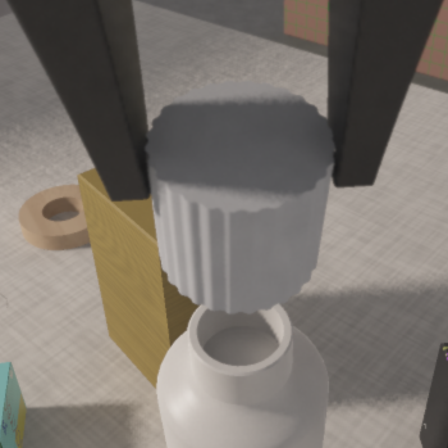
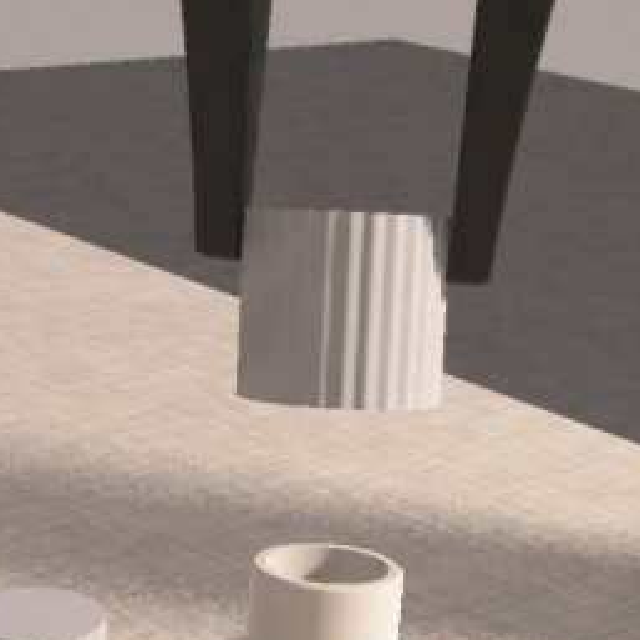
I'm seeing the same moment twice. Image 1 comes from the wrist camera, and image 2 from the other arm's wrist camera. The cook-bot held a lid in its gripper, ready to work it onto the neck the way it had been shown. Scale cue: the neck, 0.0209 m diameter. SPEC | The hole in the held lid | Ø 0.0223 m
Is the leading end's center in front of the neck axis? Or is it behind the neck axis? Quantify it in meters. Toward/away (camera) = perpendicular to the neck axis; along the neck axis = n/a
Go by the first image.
0.0001 m in front

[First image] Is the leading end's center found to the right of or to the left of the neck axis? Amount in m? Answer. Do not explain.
0.0004 m right

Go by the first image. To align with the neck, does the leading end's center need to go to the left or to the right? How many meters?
0.0004 m left

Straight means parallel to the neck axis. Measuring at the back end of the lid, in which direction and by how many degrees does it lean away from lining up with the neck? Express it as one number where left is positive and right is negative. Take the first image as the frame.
-2.0°

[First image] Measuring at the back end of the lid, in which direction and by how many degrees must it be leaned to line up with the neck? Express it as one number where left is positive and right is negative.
+2.0°

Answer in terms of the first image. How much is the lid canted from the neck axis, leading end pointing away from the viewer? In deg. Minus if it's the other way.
6.9

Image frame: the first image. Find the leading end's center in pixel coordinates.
[238, 246]

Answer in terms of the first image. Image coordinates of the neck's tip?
[240, 329]

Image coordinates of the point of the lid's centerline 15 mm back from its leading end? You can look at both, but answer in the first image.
[239, 186]

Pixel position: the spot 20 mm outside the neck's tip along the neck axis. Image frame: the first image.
[236, 258]

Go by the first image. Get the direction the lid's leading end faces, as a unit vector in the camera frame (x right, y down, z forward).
[0.01, 0.64, 0.77]

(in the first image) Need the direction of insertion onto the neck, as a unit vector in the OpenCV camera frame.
[0.04, 0.73, 0.69]

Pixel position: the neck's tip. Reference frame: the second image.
[328, 564]

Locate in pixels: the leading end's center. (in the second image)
[337, 398]

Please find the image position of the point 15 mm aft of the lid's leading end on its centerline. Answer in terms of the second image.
[343, 285]

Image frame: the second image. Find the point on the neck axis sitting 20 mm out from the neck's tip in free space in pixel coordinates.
[339, 422]

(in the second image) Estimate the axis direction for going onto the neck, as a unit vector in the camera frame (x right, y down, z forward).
[-0.08, 0.96, 0.28]

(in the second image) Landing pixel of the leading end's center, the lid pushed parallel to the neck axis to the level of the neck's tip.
[324, 564]

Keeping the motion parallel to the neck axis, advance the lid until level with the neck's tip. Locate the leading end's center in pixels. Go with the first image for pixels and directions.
[242, 329]

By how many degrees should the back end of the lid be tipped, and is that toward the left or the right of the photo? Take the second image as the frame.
1.6°, toward the right.

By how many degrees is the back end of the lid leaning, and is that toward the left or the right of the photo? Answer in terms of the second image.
1.6°, toward the left.
